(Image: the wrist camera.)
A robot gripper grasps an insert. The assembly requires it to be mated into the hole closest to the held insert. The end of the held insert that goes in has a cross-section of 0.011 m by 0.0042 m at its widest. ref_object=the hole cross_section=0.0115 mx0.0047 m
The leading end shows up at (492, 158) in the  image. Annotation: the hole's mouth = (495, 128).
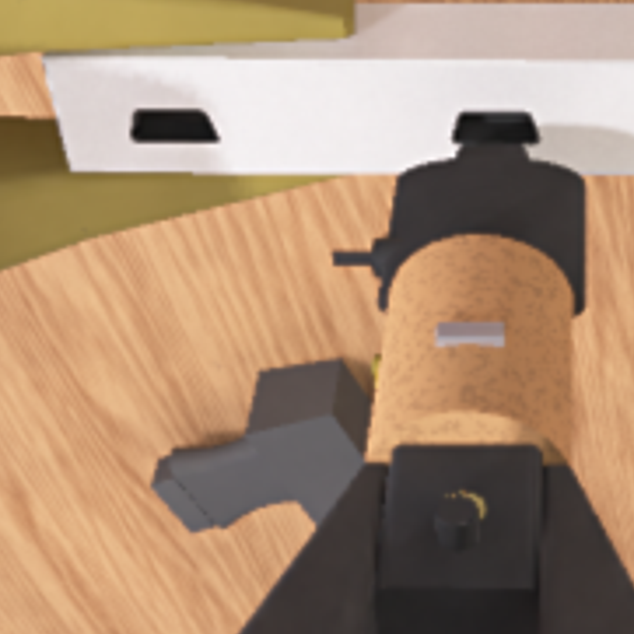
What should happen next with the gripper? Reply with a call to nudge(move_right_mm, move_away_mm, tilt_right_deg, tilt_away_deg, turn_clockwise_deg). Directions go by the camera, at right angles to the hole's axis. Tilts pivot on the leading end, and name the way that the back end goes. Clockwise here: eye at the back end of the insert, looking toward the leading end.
nudge(0.1, 0.0, 0, 0, 0)
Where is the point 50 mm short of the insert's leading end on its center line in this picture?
(473, 419)
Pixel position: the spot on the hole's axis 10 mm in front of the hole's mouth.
(492, 170)
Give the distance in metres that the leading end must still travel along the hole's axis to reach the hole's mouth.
0.007 m
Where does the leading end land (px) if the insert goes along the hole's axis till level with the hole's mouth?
(494, 128)
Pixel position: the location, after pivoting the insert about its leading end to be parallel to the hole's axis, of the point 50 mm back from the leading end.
(473, 419)
